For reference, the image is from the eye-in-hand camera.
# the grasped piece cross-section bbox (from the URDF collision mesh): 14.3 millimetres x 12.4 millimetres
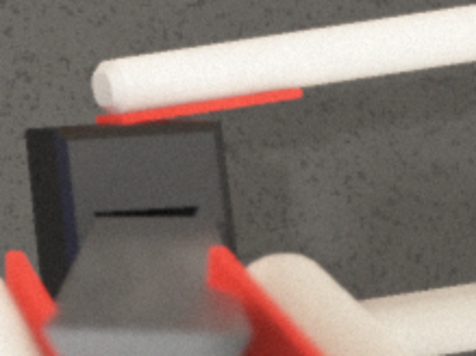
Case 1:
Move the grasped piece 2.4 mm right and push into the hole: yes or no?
No. Swing the grasped piece's tail end 11.6 degrees right, pivoting on its tip. Twist it 2.7 degrees counterclockwise, as seen from its tail end. Then make that move, and push it straight in.
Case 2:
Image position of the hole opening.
(149, 239)
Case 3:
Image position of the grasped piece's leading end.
(156, 249)
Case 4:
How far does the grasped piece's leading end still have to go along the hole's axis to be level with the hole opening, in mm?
Unclear from nearly end-on: probably 3 to 26 mm. A look from the side would settle it.
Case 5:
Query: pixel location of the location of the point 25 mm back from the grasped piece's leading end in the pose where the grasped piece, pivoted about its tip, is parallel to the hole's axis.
(202, 270)
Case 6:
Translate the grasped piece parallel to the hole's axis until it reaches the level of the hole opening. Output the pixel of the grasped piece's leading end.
(131, 238)
